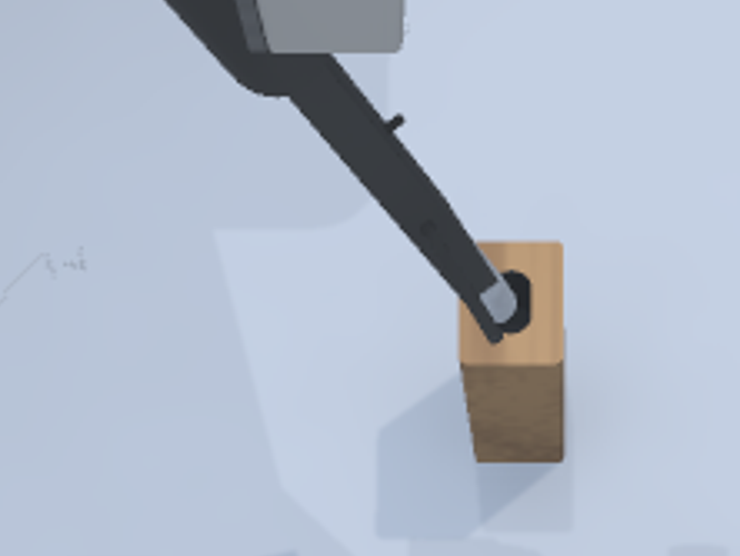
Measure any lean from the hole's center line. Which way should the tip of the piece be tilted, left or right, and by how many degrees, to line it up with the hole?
Left, 20 degrees
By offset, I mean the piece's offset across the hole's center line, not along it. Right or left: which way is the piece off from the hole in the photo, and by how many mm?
Left, 1 mm
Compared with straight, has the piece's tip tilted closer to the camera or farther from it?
Closer to the camera.
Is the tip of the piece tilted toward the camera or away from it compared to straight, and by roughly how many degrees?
Toward the camera, 8°
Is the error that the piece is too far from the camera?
No
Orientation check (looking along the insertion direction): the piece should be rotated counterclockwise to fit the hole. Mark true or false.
False
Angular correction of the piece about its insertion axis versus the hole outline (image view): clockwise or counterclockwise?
clockwise
